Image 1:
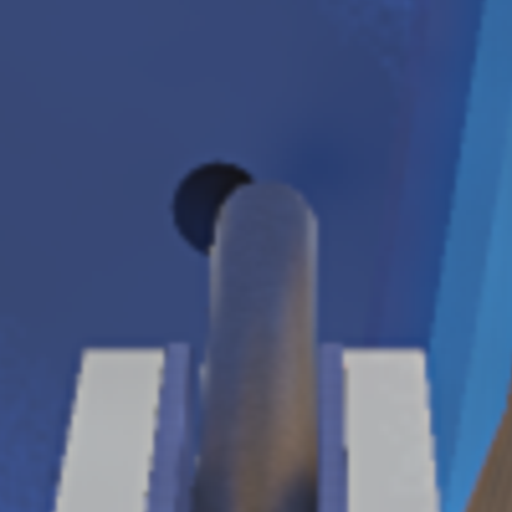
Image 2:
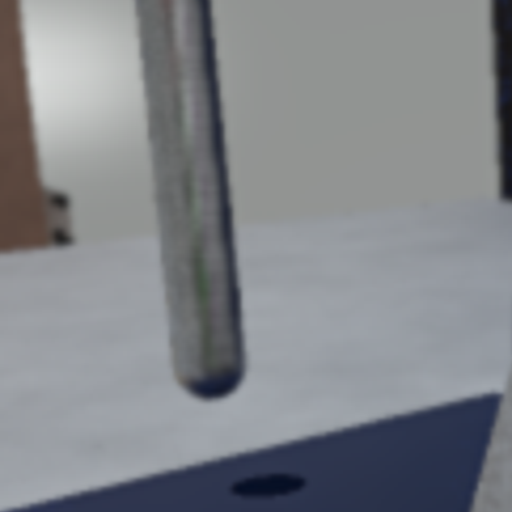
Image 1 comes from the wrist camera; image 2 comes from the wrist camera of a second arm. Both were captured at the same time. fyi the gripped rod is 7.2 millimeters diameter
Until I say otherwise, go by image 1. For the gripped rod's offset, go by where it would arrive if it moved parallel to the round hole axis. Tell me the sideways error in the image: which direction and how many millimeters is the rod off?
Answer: Right, 5 mm

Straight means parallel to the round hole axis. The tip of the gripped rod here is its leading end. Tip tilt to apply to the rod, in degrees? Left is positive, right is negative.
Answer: -10°

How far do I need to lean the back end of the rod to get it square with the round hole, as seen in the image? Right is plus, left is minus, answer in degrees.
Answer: -10°

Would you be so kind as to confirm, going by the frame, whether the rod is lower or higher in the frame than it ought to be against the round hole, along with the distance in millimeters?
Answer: Higher, 2 mm

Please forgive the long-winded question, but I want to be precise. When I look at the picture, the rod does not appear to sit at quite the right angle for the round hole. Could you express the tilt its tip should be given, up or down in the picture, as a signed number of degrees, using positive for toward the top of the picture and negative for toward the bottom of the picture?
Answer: -7°

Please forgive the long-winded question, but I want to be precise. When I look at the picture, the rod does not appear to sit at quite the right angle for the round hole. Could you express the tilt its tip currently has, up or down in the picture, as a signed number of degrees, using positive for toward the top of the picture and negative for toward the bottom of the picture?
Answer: +7°
